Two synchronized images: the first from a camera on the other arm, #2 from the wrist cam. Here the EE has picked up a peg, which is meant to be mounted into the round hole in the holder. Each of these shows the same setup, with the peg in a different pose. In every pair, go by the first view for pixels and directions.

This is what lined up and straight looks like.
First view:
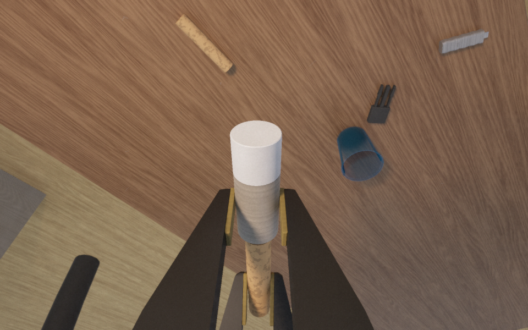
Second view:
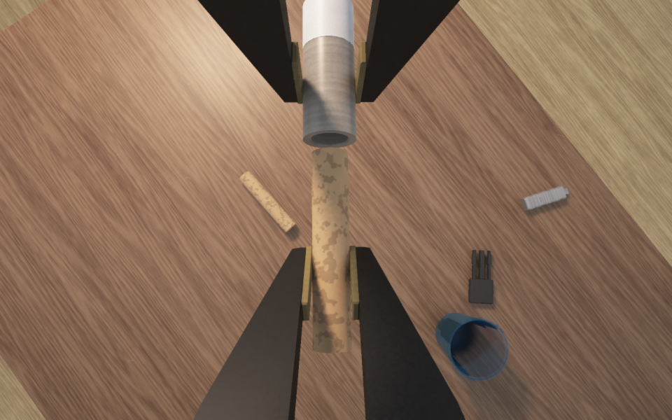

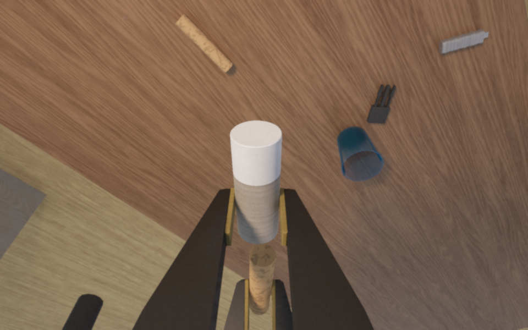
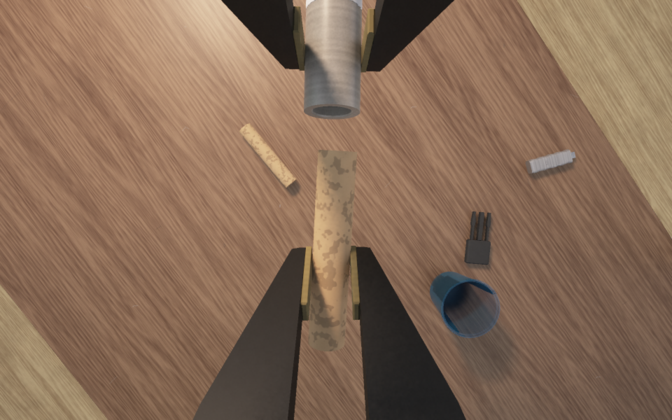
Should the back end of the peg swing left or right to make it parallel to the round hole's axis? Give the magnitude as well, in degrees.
2° right

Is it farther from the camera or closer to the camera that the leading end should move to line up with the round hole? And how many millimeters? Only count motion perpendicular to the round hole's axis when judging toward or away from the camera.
4.9 mm farther

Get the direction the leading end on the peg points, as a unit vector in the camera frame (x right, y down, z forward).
[0.03, -0.69, -0.72]

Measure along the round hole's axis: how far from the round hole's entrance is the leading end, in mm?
14.7 mm

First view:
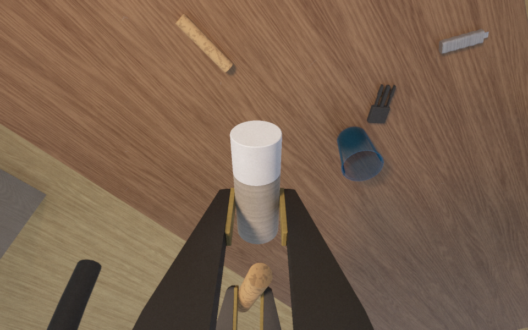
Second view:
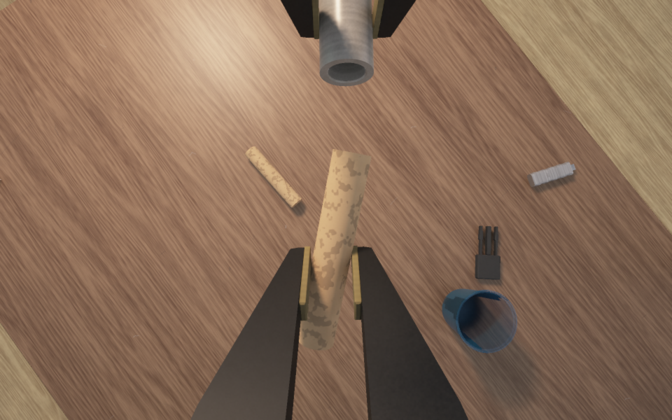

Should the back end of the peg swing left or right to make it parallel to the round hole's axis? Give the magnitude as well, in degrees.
11° right

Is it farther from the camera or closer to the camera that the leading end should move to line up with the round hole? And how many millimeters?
5.3 mm farther

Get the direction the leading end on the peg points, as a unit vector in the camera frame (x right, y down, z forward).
[0.19, -0.57, -0.80]

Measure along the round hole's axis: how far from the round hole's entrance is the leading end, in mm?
32.3 mm

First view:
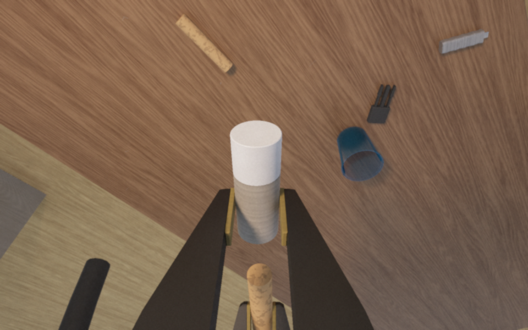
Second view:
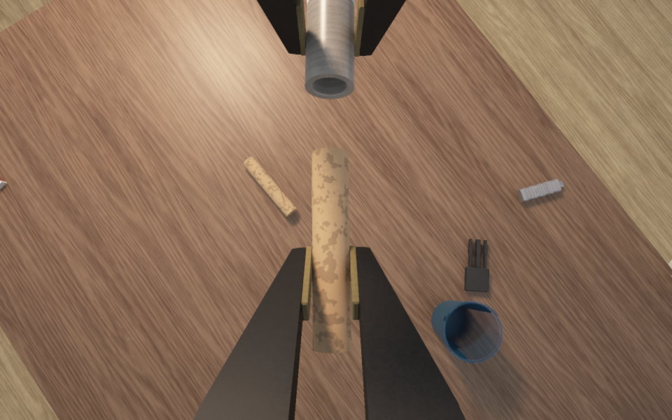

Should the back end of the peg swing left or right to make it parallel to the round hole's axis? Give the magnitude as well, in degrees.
2° left

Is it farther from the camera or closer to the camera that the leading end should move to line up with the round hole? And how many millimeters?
6.2 mm farther

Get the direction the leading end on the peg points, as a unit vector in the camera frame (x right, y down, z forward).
[-0.03, -0.78, -0.63]

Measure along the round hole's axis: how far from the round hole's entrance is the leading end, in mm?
30.2 mm
